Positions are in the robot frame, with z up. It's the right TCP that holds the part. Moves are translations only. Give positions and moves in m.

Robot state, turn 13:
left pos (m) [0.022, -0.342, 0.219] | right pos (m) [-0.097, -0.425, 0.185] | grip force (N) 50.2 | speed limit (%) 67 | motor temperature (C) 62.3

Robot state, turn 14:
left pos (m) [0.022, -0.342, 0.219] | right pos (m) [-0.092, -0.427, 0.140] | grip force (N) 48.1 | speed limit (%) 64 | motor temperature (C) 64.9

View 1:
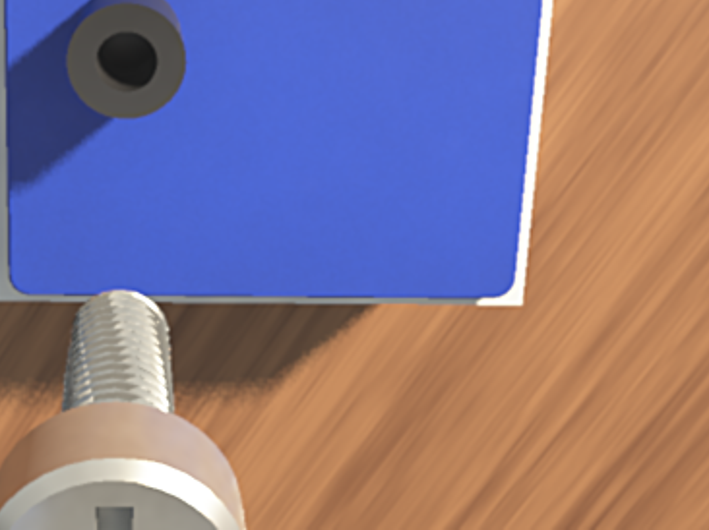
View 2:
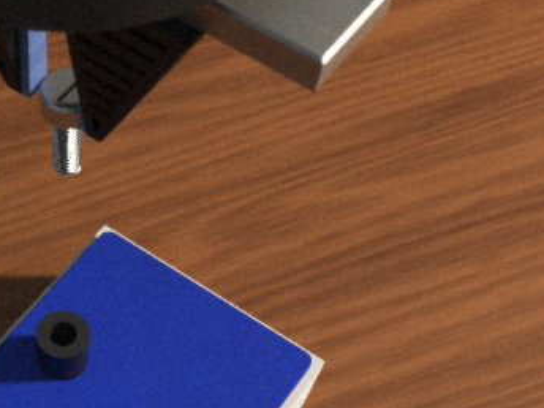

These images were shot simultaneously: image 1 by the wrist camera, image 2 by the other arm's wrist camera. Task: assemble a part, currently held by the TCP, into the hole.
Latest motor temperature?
64.9 C

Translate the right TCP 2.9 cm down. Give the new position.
[-0.092, -0.427, 0.111]
